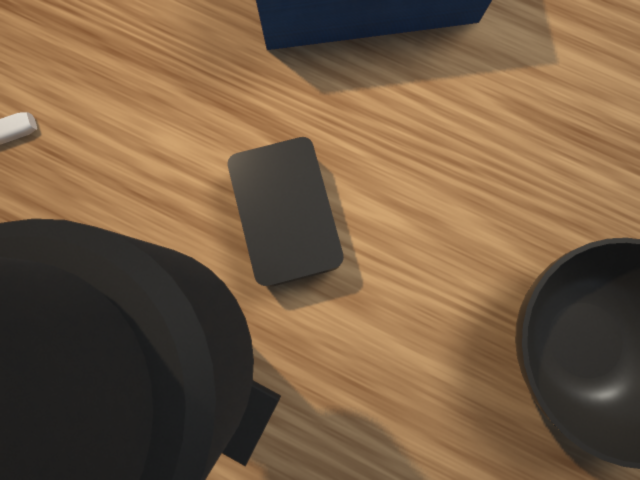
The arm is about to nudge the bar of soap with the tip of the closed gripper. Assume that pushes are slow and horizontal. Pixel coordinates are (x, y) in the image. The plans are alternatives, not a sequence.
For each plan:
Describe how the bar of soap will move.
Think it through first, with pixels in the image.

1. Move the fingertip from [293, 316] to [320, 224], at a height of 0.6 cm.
Center of mass: [286, 213]
Looking along the push, its line passes 2.3 cm right of the center of mass.
Pushing on the right turns it counterclockwise.
Answer: It slides, and turns counterclockwise by about 25° (seen from above).

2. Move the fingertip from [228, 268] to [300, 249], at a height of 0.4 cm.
Center of mass: [286, 213]
Looking along the push, its line passes 2.5 cm right of the center of mass.
Pushing on the right turns it counterclockwise.
Answer: It slides, and turns counterclockwise by about 35° (seen from above).

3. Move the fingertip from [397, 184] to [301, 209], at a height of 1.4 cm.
Center of mass: [286, 213]
The line of the push goes through the center of mass.
That leaves almost no lever to turn it.
Answer: It slides along with almost no turn.
